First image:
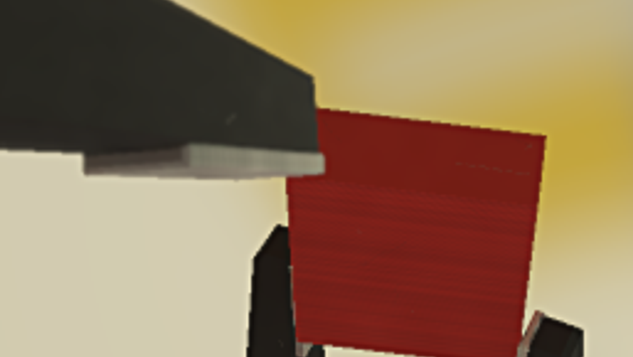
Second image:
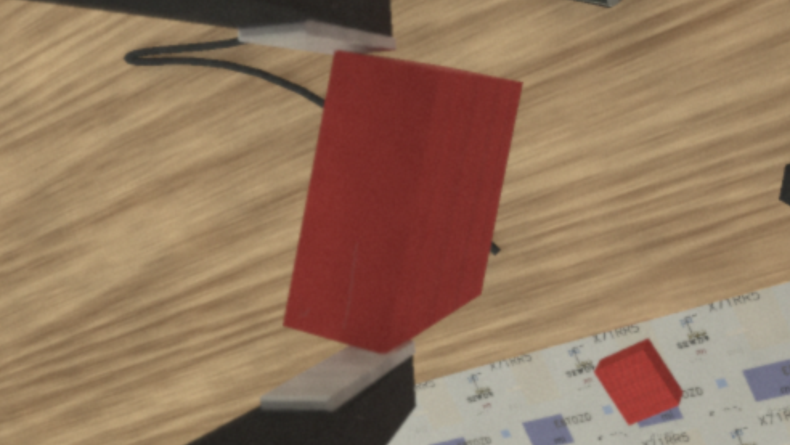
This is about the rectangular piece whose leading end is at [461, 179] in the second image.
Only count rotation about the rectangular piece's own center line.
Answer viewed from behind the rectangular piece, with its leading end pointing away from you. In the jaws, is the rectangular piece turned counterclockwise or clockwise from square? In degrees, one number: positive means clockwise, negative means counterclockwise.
15
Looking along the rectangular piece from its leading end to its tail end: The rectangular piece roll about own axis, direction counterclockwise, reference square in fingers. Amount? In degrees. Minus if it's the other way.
15
